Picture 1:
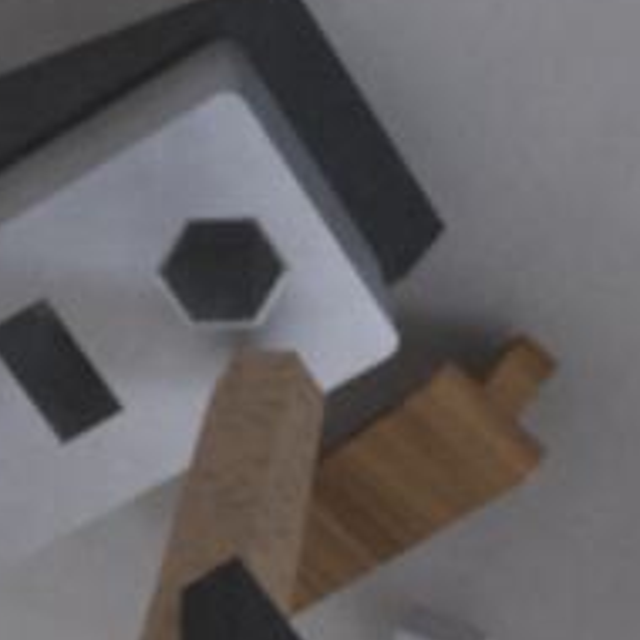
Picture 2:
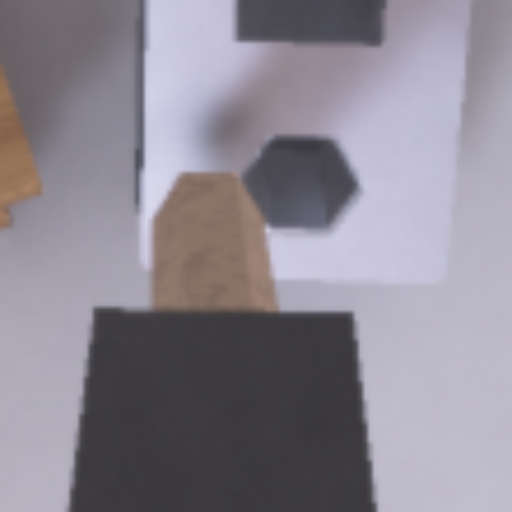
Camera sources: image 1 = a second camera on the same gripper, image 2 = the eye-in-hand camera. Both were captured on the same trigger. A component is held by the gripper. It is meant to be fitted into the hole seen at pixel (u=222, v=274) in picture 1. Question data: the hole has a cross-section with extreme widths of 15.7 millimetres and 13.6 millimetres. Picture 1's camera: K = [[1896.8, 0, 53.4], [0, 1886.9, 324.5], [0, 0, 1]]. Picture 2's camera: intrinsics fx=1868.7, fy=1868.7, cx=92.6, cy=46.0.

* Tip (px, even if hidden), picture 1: [268, 392]
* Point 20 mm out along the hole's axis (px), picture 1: [224, 337]
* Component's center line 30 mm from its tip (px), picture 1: [238, 520]
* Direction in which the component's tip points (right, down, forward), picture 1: [0.20, -0.43, 0.88]
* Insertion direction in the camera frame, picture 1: [0.07, -0.39, 0.92]
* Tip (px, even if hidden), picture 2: [207, 216]
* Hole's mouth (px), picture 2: [300, 186]
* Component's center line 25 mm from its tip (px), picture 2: [214, 293]
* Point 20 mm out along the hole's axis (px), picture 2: [305, 262]
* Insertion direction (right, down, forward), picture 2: [0.07, -0.39, 0.92]
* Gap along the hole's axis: 11.6 mm
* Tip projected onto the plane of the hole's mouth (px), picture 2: [208, 175]
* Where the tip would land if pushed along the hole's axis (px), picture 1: [264, 353]
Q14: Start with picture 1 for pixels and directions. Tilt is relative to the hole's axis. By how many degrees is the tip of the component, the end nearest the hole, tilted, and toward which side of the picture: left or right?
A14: 8° to the right
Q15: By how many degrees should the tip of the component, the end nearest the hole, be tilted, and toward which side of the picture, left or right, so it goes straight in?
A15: 8° to the left
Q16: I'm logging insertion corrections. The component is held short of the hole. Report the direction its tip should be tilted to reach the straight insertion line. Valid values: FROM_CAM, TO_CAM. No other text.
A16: FROM_CAM
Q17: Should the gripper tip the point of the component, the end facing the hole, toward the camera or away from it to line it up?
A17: Away from it
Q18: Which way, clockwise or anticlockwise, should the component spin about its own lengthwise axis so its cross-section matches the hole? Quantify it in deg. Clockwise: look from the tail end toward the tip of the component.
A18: Clockwise, 2°
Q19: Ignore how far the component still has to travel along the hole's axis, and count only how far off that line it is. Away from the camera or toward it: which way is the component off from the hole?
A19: away
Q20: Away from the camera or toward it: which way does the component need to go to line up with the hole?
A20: toward
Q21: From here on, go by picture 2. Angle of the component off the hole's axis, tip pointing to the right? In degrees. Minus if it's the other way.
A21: -3
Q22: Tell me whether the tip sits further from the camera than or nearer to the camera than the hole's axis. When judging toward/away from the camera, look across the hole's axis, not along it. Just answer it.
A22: Nearer
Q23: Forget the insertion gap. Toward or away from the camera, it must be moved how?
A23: Away from the camera
